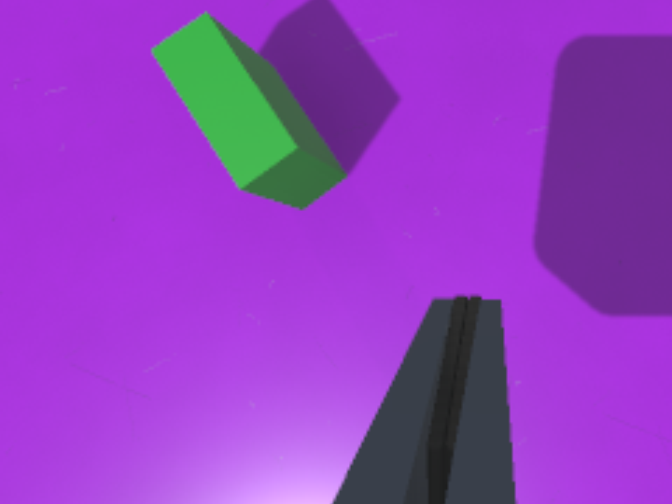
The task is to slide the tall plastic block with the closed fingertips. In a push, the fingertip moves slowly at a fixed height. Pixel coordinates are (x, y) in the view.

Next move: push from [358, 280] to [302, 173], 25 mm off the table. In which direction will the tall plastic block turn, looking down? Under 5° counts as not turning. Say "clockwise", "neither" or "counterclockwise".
neither
